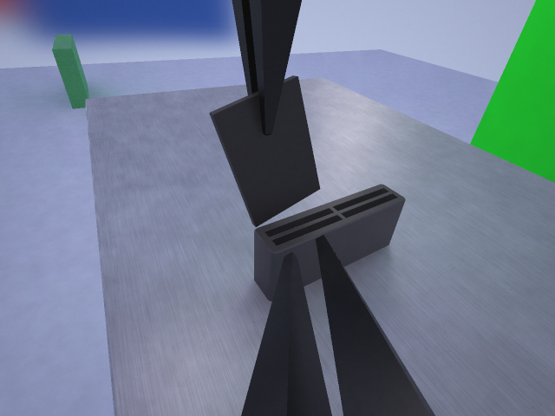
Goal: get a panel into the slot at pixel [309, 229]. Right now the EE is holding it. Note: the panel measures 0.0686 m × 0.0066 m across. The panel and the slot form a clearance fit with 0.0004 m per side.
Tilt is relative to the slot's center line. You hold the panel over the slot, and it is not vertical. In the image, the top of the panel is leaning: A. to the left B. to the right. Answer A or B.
A

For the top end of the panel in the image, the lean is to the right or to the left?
left

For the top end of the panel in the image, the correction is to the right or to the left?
right

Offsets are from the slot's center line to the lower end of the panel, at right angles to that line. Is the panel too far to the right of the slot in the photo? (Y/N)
N

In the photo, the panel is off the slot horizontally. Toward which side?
The left side

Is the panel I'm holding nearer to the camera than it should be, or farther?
It's farther than it should be.

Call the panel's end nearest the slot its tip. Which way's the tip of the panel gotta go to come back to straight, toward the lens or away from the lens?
Toward

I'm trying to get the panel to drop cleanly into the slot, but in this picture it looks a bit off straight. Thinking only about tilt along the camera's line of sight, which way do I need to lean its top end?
Away from the camera
